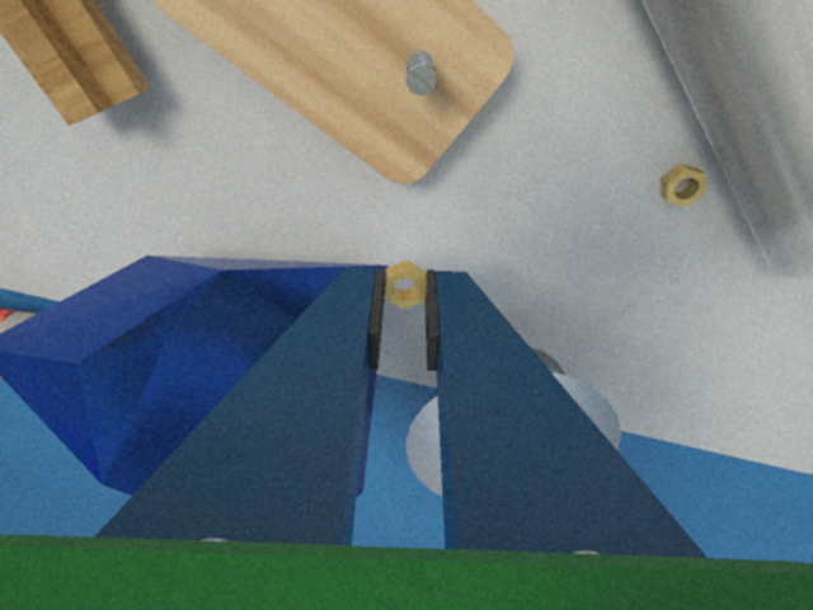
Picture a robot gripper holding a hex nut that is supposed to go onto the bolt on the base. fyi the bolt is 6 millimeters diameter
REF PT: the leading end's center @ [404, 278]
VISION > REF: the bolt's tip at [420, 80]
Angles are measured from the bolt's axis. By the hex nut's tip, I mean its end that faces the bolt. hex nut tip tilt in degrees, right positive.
-5
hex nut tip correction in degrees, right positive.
5
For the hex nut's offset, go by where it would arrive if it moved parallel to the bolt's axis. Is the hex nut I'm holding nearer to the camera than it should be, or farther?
It's farther than it should be.
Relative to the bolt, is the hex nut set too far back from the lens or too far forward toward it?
Too far back from the lens, 44 mm.
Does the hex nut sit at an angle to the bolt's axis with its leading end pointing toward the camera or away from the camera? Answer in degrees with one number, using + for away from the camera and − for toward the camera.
0
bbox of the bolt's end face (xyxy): [406, 64, 435, 95]
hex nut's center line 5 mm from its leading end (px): [405, 290]
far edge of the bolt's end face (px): [420, 95]
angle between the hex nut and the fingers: 5 degrees
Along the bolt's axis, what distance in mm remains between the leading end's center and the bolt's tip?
Unclear from nearly end-on: about 0 to 8 mm. A look from the side would help.
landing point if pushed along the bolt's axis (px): [404, 273]
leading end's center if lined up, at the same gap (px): [421, 82]
